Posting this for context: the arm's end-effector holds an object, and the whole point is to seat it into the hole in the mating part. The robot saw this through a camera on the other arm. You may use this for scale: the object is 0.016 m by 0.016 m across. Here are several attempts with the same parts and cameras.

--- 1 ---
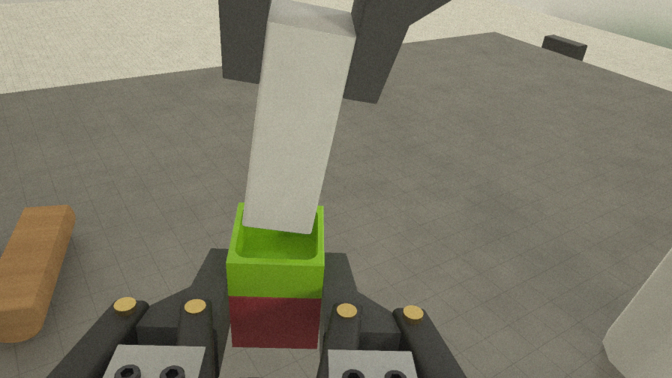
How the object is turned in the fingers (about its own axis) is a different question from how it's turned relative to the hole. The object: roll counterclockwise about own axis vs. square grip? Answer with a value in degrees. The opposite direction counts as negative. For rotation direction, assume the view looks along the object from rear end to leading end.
0
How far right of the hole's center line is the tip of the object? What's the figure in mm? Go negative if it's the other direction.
-0.1
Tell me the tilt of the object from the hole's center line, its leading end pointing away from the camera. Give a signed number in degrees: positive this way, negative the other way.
0

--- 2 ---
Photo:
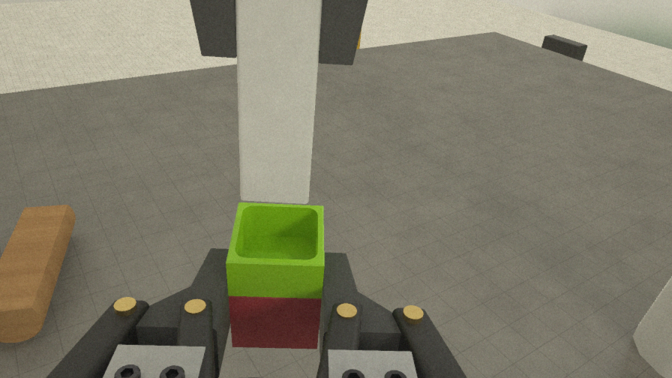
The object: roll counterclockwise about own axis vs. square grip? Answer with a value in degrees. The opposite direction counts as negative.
0
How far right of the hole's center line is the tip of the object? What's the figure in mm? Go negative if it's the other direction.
-0.6
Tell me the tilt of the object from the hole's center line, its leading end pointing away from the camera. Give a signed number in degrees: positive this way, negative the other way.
-1

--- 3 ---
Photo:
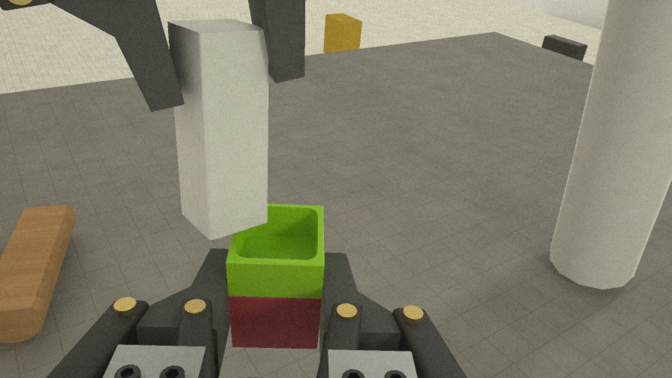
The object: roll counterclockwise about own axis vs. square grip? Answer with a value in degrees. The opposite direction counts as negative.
19
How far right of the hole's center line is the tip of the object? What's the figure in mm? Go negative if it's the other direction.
-13.4
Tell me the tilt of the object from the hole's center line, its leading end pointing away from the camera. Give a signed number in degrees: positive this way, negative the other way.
-10

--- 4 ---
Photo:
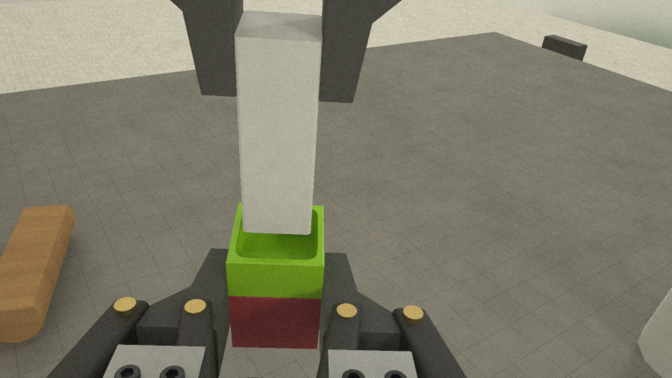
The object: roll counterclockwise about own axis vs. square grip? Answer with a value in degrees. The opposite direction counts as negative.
0
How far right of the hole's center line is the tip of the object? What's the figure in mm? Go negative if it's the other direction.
0.0
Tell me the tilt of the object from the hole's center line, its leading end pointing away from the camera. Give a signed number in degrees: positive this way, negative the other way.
0

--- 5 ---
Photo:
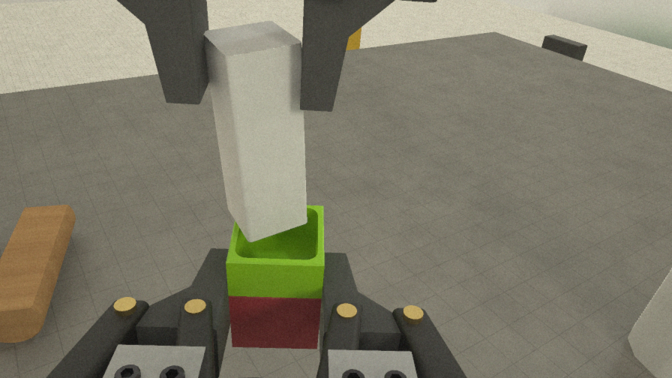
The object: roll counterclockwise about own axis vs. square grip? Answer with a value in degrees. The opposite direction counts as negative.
28
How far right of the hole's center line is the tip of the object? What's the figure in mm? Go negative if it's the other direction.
-3.0
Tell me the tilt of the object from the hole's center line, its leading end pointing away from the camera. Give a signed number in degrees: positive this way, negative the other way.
0

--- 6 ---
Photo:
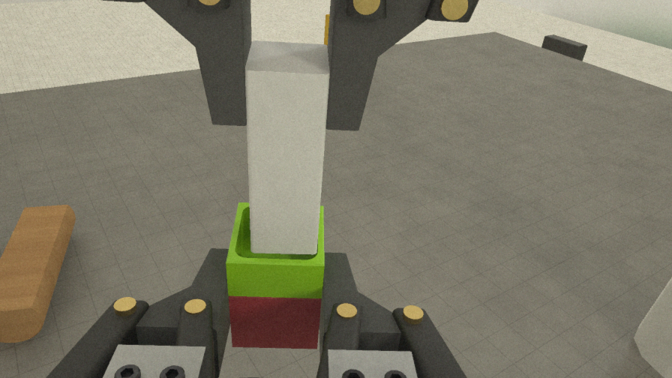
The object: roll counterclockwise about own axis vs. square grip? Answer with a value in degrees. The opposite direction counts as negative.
0
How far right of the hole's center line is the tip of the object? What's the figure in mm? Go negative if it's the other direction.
1.7
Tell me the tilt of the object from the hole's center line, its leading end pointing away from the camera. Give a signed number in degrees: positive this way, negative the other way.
0

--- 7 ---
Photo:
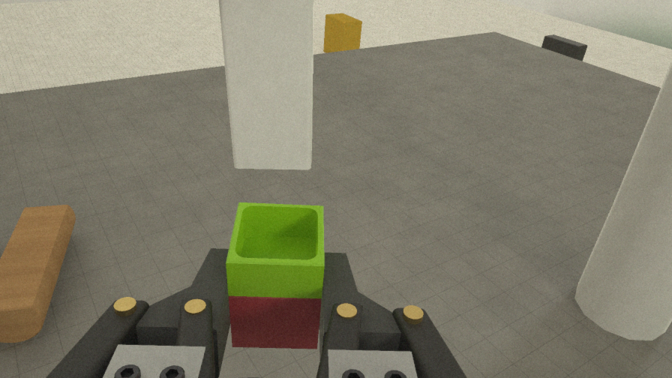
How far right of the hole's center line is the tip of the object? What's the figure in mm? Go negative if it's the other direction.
-0.9
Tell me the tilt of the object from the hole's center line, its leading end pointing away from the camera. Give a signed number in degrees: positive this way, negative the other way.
-2

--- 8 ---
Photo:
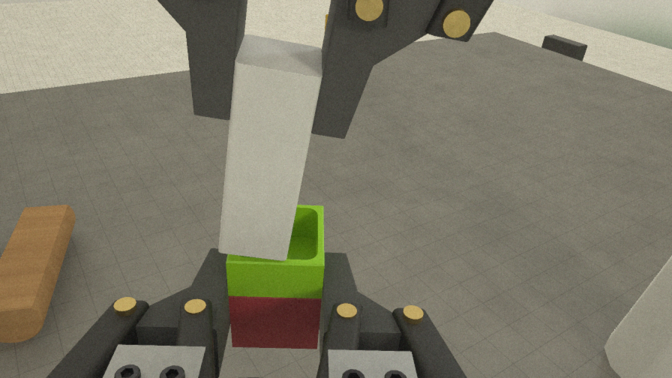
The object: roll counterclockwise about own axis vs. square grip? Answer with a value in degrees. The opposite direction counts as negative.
0
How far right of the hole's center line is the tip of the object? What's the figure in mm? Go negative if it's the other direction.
-5.7
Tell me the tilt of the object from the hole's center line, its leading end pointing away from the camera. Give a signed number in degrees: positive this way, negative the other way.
0
